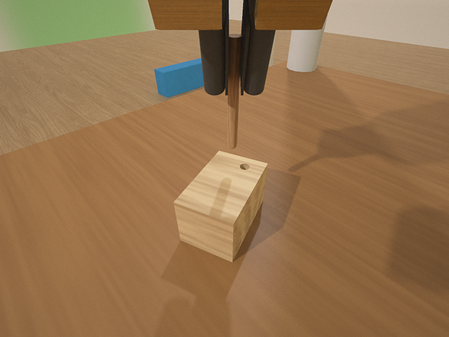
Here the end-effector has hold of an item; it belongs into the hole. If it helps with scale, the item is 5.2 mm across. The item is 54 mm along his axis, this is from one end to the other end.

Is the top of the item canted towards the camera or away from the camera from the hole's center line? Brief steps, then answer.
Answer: If it were straight, the item would be seen about 57° from end-on
It's seen about 52° from end-on
Its top leans 57 - 52 = 5° towards the camera, so its tip points away from the camera
Final answer: Towards

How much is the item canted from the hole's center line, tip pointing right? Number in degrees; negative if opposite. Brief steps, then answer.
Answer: Tip at (232, 148)
50 mm back along its center line: (234, 47)
If it were straight, that would be at (233, 44)
The difference has a component of 1.3 px right
At about 2.5 px/mm, that's 1.3 / 2.5 = 0.5 mm
Its top leans asin(0.5 / 50) = 1° that way, so its tip points left
Final answer: -1
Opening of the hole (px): (244, 166)
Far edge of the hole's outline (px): (244, 163)
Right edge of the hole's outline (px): (249, 166)
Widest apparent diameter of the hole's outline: 10 px
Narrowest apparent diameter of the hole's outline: 6 px
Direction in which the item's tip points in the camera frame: [0.00, 0.74, 0.68]
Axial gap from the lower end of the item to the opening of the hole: 13.6 mm
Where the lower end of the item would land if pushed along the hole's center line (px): (231, 168)
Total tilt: 5 degrees
